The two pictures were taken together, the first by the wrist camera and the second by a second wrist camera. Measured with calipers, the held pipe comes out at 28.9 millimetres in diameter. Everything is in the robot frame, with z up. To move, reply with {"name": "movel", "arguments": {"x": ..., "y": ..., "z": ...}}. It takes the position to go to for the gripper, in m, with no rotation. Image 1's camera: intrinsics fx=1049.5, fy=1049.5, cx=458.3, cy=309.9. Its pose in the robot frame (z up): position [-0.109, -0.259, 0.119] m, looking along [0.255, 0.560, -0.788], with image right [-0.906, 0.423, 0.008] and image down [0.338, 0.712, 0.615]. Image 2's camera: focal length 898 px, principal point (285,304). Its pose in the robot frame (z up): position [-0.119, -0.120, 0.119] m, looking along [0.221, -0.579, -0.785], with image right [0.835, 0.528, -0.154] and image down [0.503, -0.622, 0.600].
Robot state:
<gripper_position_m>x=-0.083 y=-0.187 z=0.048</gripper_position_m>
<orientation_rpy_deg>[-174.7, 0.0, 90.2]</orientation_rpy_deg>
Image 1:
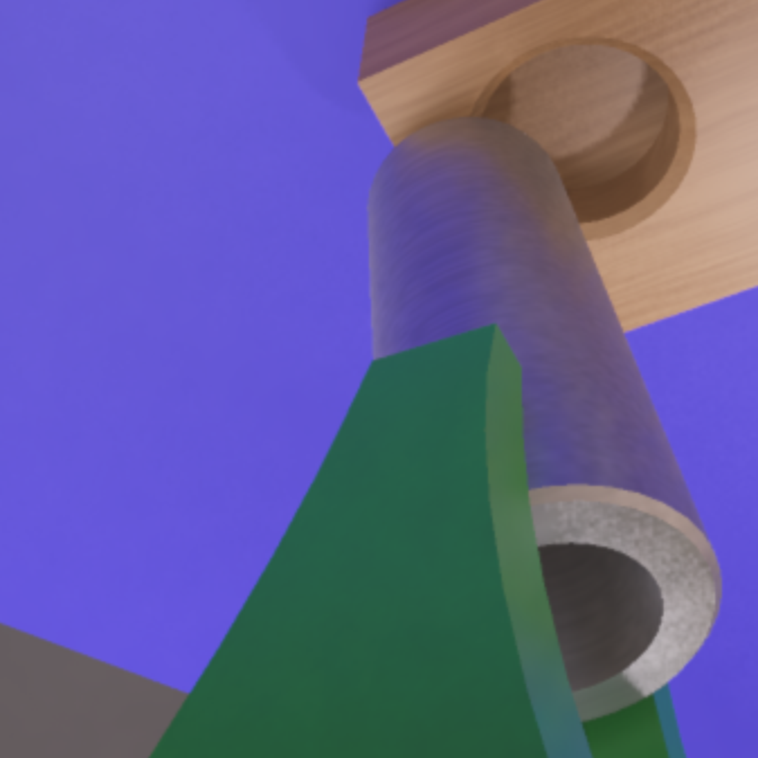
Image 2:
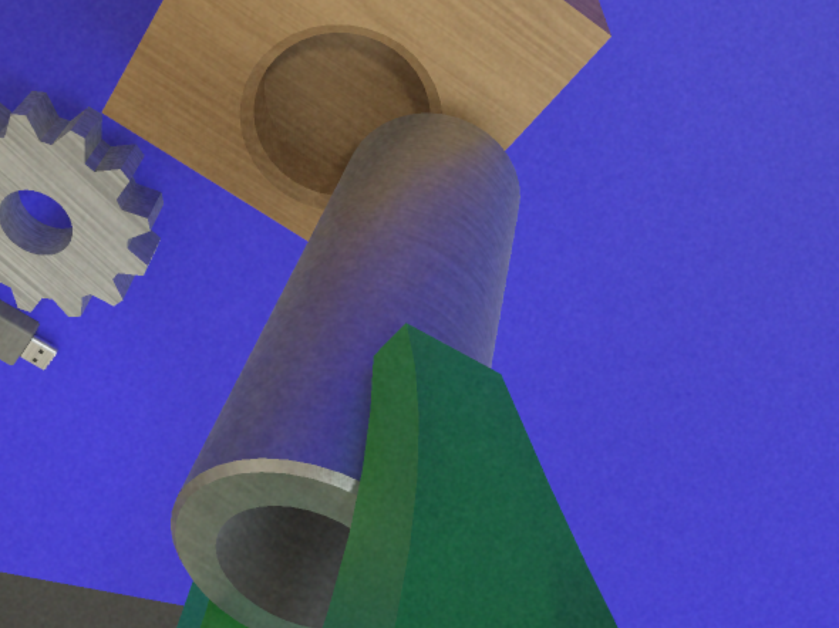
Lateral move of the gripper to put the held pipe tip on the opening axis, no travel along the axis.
{"name": "movel", "arguments": {"x": -0.101, "y": -0.187, "z": 0.048}}
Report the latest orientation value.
[-174.7, 0.0, 90.2]
